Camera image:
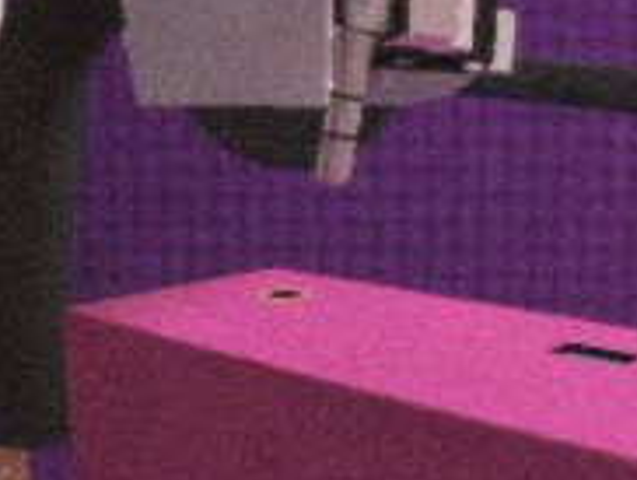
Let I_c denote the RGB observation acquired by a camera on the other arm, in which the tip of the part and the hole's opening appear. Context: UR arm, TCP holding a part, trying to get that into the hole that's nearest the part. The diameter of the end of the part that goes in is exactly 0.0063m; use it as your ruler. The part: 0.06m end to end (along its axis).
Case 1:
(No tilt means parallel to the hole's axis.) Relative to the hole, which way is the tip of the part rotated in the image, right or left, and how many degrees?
Left, 10 degrees
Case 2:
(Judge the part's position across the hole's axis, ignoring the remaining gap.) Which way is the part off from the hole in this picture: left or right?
right
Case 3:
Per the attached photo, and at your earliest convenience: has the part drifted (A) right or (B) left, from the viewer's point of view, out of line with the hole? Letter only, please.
A
